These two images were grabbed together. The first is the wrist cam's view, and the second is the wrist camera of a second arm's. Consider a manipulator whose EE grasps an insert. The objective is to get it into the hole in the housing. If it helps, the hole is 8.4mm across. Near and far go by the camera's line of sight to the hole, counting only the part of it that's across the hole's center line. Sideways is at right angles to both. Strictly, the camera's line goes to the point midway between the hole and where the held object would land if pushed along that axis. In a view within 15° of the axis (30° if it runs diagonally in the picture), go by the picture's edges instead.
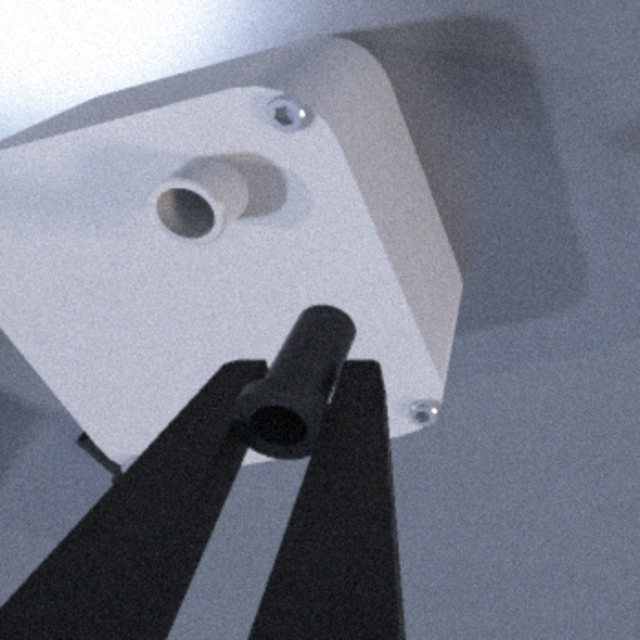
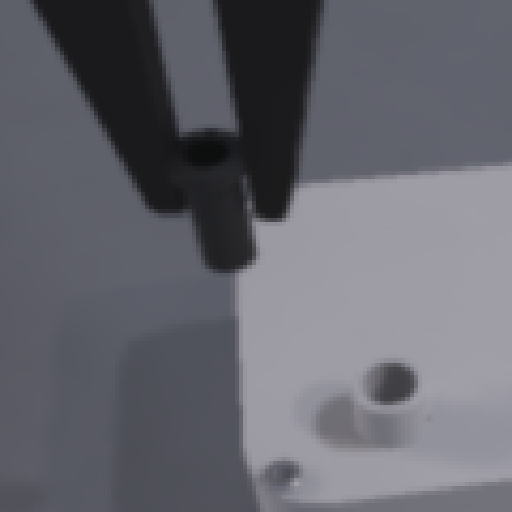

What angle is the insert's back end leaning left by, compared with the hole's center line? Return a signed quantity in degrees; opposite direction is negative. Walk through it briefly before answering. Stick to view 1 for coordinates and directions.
Tip at (326, 328)
10 mm back along its center line: (301, 380)
If it were straight, that would be at (302, 379)
The difference has a component of 0.3 px left
At about 8.31 px/mm, that's 0.3 / 8.31 = 0.0 mm
Its back end leans asin(0.0 / 10) = 0° that way
Answer: 0
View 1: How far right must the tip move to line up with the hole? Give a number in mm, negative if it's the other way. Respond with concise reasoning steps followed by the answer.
Tip at (326, 328), hole at (185, 213)
Gap along the axis ≈ 14.1 mm
Pushed straight in, it lands at (353, 272)
Its miss has a component of 169.6 px right
Scale that way ≈ 6.93 px/mm
Offset = 169.6 / 6.93 = 24.5 mm
Answer: -24.5
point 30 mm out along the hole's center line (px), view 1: (43, 344)
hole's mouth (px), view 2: (389, 383)
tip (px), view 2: (229, 254)
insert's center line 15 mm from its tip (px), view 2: (209, 167)
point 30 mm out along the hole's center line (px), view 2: (372, 224)
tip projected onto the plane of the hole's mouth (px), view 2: (247, 323)
